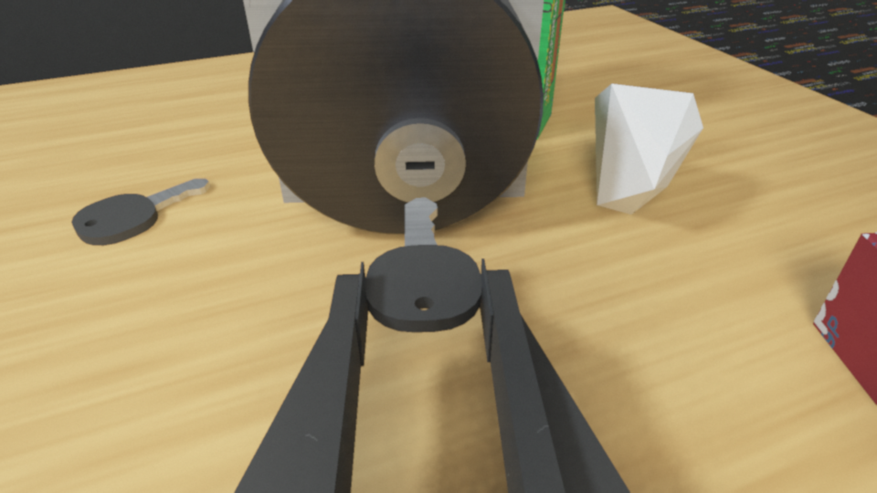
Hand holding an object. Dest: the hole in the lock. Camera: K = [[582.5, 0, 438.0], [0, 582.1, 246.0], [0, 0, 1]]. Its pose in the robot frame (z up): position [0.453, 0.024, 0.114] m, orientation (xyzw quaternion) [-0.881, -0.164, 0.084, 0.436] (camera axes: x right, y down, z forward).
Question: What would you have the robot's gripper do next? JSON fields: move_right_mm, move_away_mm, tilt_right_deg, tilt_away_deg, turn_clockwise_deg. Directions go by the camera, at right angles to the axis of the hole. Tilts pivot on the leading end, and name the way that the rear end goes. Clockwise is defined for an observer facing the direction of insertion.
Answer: {"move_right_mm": 0.0, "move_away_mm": 0.0, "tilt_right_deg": 0, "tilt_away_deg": 0, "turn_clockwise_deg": 0}
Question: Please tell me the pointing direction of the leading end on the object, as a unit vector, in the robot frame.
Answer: [-0.40, 0.92, 0.00]
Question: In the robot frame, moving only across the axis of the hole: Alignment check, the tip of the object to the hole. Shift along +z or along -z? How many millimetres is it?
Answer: 0.0 mm
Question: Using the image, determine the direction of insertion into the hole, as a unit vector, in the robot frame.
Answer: [-0.40, 0.92, 0.00]
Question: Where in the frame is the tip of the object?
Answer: [421, 201]
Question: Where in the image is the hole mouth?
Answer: [420, 165]
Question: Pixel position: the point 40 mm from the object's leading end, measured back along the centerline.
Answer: [424, 305]
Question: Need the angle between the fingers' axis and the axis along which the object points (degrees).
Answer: 0 degrees
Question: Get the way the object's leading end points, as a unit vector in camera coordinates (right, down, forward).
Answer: [-0.04, -0.61, 0.79]
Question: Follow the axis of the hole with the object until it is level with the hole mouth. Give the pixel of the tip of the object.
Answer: [420, 165]
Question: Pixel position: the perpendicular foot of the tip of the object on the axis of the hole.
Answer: [421, 201]
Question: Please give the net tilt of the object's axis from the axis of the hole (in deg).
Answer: 0 degrees
